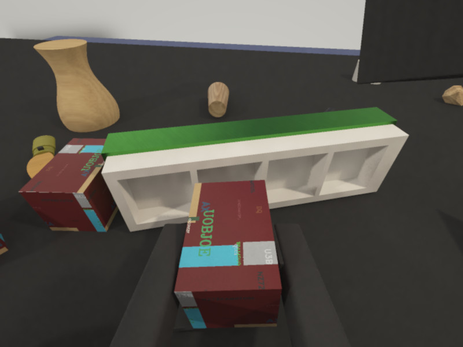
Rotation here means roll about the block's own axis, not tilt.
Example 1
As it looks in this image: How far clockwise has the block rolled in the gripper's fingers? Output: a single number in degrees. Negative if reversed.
-3.9
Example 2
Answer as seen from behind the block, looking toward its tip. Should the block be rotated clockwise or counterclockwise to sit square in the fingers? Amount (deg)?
clockwise, 3.9 degrees
